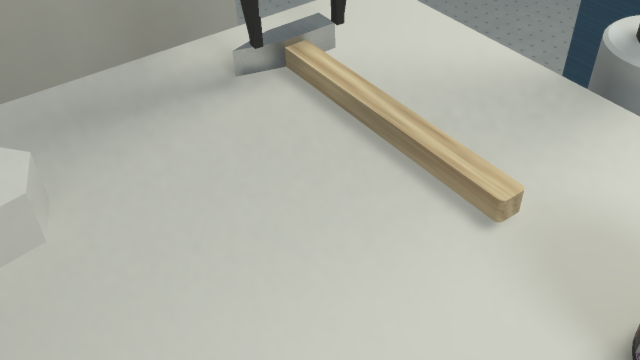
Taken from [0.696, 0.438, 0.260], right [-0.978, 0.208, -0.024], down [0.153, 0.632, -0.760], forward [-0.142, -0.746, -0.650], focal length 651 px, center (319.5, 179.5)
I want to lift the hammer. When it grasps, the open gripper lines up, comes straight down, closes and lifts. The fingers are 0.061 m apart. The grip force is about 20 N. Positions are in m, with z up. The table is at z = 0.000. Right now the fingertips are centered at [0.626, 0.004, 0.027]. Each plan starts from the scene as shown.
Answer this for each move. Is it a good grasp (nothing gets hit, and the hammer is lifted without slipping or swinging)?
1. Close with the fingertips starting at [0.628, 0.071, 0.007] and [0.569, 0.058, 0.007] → No.
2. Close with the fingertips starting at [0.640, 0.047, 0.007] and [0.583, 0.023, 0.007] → Yes.
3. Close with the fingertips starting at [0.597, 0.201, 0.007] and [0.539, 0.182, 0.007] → No.
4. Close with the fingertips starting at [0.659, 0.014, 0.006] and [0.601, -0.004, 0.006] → Yes.
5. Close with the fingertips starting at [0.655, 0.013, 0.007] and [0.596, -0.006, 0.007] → Yes.
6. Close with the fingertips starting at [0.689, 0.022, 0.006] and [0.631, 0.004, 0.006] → No.
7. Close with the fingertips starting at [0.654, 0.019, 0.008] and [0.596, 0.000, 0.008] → Yes.
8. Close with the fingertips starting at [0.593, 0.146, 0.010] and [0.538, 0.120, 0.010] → No.
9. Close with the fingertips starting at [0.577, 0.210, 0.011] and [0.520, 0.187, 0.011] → No.
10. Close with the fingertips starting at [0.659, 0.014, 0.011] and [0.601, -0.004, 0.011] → Yes.
